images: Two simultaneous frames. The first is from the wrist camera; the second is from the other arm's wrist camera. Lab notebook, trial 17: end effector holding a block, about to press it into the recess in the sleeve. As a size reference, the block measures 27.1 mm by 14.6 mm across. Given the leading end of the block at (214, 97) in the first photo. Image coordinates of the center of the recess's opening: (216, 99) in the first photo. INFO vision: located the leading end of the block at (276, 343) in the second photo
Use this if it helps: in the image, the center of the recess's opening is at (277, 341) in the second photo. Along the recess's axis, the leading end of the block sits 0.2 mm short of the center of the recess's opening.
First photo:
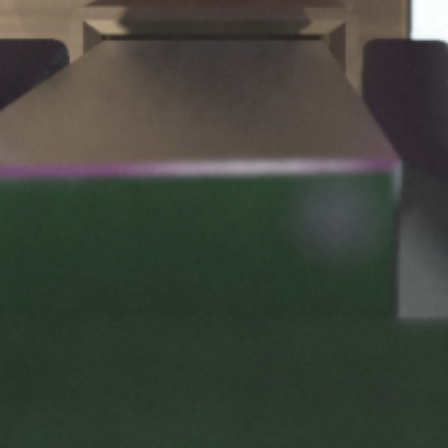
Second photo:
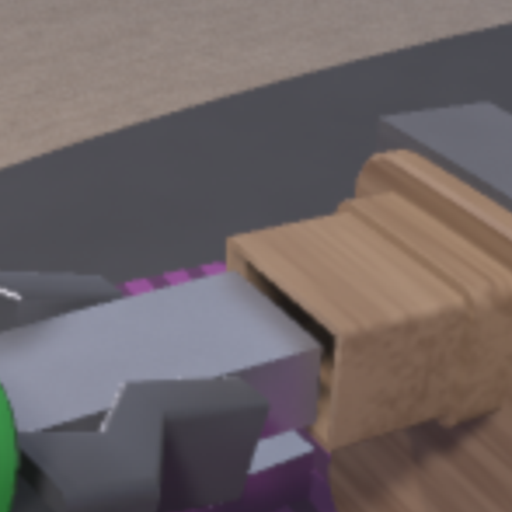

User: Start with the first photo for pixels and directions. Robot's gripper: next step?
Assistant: It's lined up and straight, so guide it straight in.
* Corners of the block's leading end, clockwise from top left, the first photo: (108, 43), (319, 43), (317, 149), (108, 152)
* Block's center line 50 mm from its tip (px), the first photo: (185, 212)
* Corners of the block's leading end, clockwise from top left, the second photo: (238, 273), (322, 346), (317, 418), (237, 341)
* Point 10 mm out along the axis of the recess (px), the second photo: (224, 355)
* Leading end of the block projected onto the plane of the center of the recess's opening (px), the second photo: (278, 343)
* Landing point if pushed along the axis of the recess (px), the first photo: (214, 97)
